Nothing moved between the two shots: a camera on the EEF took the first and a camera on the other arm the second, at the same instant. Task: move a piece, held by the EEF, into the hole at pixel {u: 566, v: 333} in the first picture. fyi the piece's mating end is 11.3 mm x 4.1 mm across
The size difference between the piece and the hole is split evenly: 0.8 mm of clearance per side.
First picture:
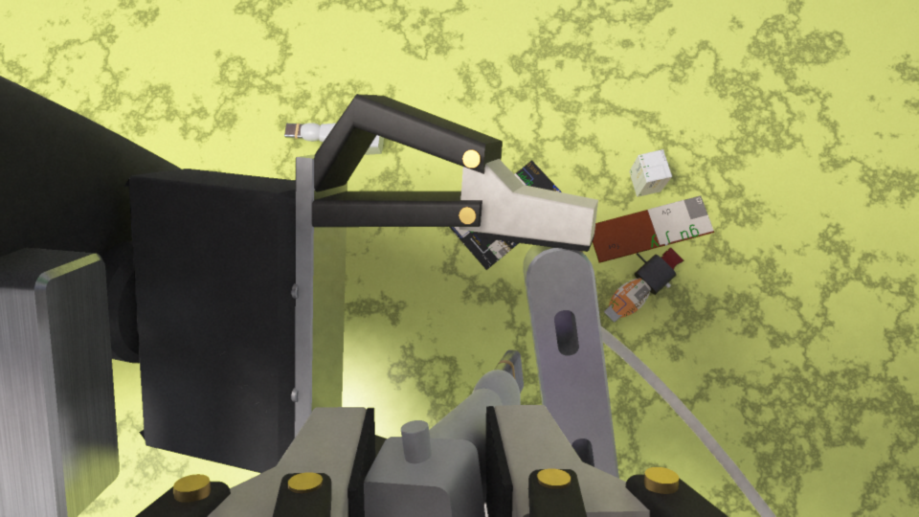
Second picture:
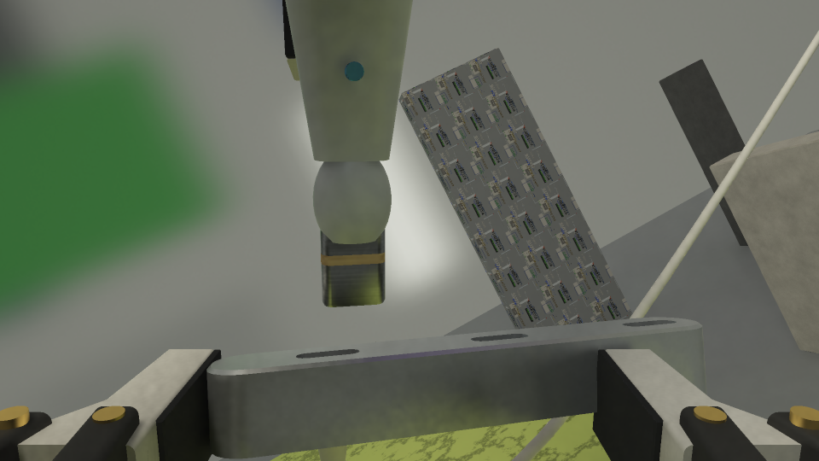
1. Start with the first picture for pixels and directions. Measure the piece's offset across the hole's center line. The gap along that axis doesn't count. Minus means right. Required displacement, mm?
-15.6 mm
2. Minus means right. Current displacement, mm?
15.6 mm
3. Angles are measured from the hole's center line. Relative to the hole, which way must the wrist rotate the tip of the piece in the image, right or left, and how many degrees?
Left, 16 degrees
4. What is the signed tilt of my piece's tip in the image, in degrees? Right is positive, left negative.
16°
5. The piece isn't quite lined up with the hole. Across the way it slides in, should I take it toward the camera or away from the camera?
toward
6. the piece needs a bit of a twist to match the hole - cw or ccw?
ccw
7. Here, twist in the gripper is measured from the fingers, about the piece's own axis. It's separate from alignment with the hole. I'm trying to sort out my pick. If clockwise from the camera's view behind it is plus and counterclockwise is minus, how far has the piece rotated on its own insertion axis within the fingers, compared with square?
-8°
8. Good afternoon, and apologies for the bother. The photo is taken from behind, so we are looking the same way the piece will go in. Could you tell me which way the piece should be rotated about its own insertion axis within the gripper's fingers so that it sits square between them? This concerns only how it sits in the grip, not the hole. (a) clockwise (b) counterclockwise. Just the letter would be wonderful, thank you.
a
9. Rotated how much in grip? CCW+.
+8°
